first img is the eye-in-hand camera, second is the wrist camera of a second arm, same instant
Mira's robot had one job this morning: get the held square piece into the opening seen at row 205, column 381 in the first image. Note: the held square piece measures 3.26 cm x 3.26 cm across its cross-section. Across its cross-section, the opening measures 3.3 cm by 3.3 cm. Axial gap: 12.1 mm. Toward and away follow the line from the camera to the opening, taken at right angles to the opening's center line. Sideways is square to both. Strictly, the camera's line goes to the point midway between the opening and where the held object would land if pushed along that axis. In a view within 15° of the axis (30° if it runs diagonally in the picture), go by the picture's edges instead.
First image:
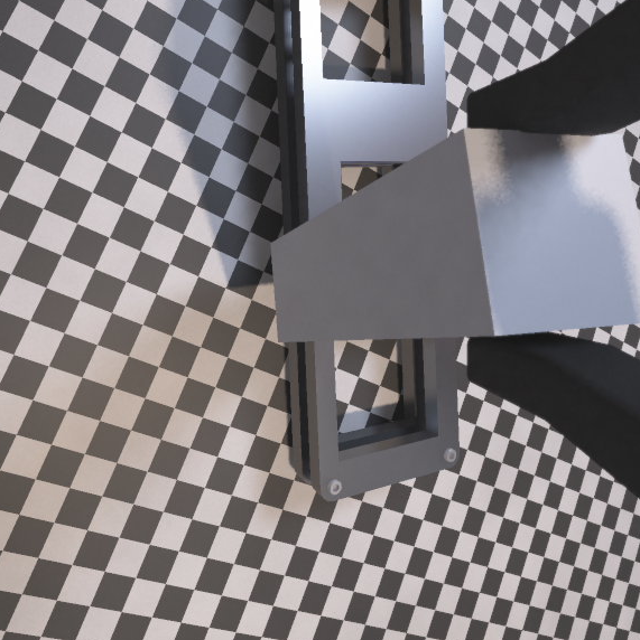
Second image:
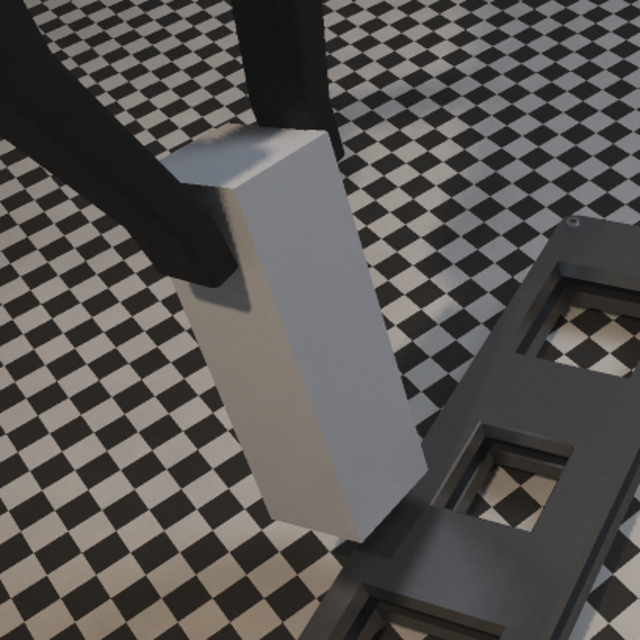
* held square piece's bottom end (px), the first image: [320, 289]
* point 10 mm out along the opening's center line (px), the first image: [397, 205]
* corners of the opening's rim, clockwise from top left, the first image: [341, 163], [414, 162], [417, 246], [345, 252]
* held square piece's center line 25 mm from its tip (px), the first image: [351, 281]
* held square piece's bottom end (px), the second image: [351, 494]
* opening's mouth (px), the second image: [504, 473]
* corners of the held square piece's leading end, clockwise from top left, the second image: [271, 518], [341, 450], [428, 470], [361, 543]
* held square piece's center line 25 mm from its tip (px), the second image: [327, 426]
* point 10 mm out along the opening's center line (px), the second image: [498, 454]
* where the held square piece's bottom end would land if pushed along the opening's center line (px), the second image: [363, 517]
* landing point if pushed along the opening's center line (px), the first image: [303, 285]
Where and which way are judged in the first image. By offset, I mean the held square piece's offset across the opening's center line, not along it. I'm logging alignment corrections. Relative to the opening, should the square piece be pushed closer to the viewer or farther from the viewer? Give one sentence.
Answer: It should be pushed farther from the viewer.
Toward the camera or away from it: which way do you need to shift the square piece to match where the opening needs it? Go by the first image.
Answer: Away
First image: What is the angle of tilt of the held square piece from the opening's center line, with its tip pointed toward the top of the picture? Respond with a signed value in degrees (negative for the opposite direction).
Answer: -12
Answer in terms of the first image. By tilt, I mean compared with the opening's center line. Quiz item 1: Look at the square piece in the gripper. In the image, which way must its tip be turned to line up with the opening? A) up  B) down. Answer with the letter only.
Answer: A
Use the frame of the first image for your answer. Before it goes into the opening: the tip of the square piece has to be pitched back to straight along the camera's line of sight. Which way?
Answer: Toward the lens
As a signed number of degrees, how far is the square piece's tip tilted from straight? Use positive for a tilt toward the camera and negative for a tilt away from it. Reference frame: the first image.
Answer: -8°
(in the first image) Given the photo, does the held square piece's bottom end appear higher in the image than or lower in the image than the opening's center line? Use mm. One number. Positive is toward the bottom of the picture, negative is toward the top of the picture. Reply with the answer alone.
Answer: 31.5
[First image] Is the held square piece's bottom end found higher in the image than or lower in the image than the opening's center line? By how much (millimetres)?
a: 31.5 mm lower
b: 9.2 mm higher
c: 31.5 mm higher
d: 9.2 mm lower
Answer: a
